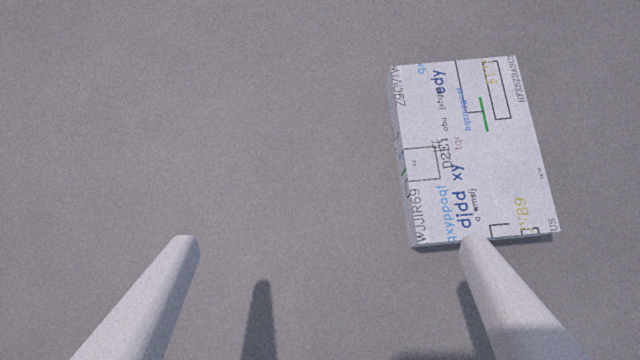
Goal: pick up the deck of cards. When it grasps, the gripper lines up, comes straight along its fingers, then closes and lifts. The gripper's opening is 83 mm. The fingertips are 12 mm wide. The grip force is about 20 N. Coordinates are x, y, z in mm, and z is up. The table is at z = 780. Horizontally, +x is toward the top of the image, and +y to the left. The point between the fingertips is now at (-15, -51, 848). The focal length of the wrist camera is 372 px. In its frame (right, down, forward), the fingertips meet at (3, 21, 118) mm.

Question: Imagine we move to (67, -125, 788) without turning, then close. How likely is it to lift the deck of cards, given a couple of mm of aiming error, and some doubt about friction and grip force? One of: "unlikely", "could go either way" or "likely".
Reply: likely

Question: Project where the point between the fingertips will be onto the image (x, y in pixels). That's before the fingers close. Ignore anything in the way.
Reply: (466, 100)
